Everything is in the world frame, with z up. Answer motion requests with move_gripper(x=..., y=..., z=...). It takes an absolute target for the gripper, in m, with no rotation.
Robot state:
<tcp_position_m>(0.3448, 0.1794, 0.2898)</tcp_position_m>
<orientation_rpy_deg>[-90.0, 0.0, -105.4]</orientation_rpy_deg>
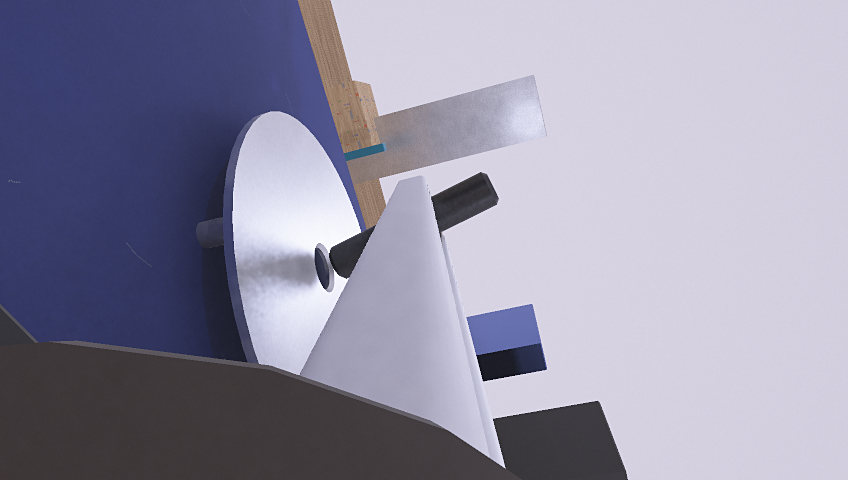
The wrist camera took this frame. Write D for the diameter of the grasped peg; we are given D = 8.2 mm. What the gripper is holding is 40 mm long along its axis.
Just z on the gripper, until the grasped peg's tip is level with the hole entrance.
move_gripper(x=0.3448, y=0.1794, z=0.2866)
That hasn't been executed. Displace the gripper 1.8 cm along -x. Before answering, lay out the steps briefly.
Now at (0.3448, 0.1794, 0.2898)
Move by (-0.0180, 0.0000, 0.0000)
x: 0.3448 - 0.0180 = 0.3268
y: 0.1794 + 0.0000 = 0.1794
z: 0.2898 + 0.0000 = 0.2898
Final answer: move_gripper(x=0.3268, y=0.1794, z=0.2898)
